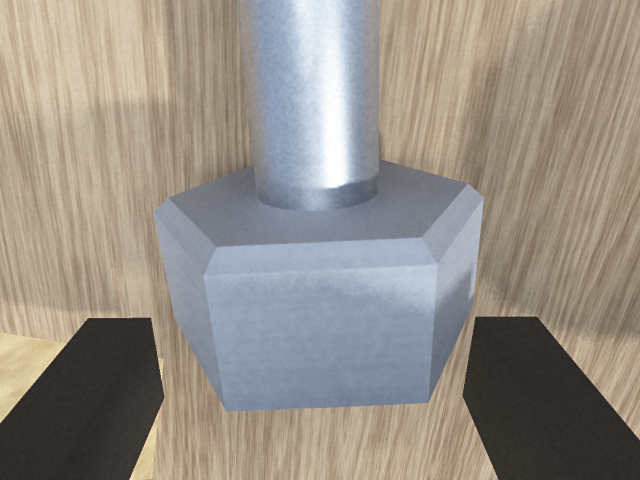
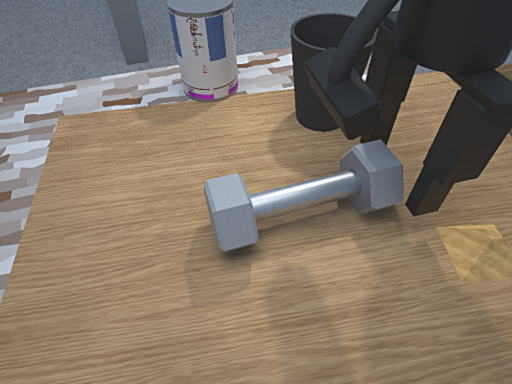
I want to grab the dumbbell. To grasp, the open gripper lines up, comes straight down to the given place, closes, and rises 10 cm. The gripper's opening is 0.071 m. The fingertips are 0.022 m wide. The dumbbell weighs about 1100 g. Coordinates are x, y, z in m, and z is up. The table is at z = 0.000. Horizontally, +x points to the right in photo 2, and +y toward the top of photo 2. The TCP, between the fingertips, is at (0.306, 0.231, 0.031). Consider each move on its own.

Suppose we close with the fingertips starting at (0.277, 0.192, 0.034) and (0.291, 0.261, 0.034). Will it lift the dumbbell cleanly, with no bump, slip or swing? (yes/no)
no

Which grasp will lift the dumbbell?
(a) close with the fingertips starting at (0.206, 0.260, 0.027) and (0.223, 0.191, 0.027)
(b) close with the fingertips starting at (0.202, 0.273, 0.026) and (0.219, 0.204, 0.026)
(a)

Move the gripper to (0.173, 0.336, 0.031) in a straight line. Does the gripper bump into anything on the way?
Yes

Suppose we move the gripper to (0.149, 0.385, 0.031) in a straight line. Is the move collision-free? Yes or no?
No

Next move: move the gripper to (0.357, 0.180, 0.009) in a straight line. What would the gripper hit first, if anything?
The wooden pyramid
